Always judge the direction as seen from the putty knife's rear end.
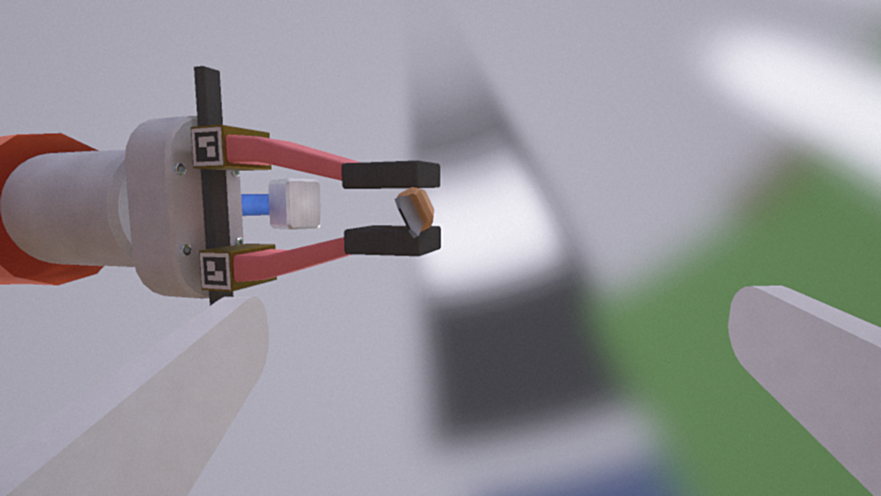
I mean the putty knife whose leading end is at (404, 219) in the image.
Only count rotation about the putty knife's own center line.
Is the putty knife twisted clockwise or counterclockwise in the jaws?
clockwise

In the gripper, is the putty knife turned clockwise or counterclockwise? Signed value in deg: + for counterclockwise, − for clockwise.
-25
